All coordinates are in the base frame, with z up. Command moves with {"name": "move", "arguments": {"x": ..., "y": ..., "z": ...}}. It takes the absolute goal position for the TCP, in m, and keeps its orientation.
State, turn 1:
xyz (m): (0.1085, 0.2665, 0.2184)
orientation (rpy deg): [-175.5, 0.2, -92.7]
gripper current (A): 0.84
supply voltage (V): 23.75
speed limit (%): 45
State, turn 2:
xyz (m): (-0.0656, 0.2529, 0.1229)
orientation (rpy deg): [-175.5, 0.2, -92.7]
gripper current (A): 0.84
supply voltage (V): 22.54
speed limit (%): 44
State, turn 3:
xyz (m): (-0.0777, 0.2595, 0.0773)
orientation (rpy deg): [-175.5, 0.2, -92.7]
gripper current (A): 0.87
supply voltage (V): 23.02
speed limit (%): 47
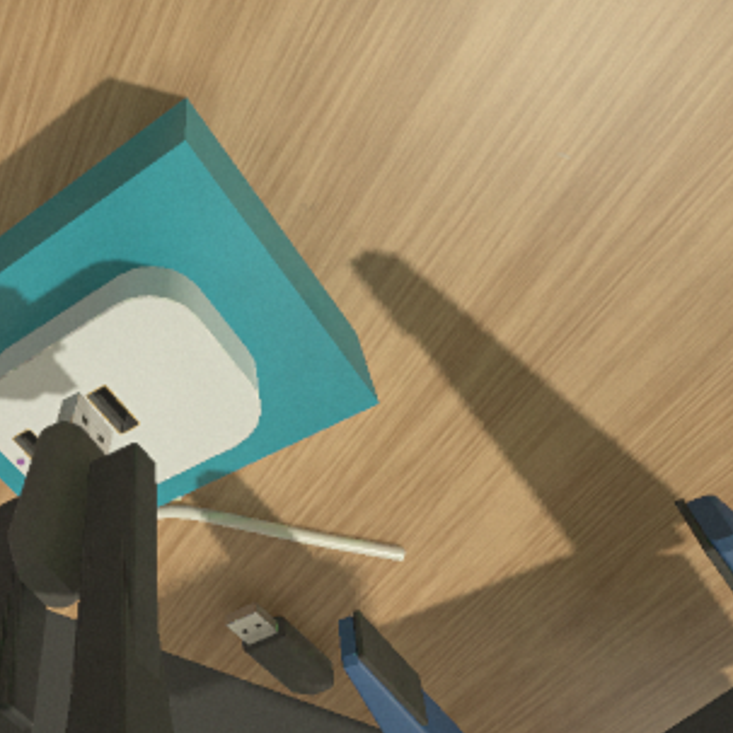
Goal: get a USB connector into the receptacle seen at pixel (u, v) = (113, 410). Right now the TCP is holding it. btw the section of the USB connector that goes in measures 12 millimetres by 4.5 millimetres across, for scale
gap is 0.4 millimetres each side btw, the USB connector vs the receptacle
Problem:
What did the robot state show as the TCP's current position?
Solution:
(-0.0777, 0.2595, 0.0773)

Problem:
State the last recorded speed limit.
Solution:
47%

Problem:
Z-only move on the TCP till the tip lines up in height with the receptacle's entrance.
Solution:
{"name": "move", "arguments": {"x": -0.0777, "y": 0.2595, "z": 0.0635}}
